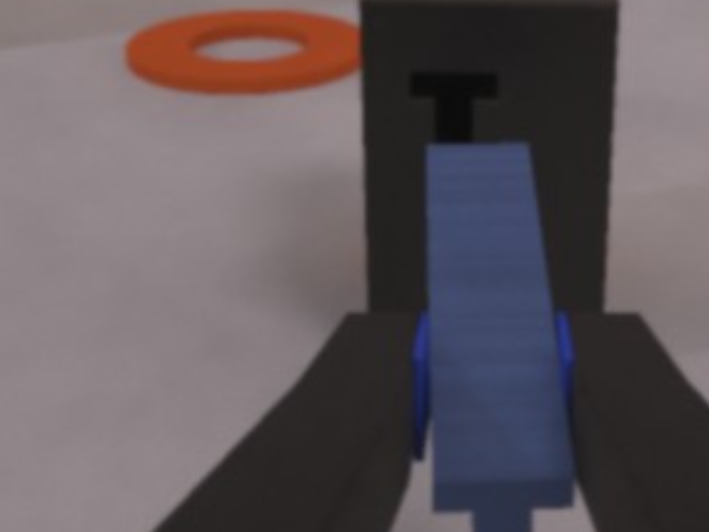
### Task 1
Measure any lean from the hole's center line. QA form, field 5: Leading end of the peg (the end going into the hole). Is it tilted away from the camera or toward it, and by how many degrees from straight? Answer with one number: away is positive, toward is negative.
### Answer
-8.4°
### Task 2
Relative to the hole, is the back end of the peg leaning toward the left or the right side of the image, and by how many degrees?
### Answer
Toward the right side, 3.1 degrees
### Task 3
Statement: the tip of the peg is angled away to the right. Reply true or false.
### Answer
false
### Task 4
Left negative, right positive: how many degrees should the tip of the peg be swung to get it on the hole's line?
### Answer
3.1°
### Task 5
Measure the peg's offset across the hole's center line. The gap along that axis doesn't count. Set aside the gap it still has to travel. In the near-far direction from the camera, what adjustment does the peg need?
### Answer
Move it farther from the camera.
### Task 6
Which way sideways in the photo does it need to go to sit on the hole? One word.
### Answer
left
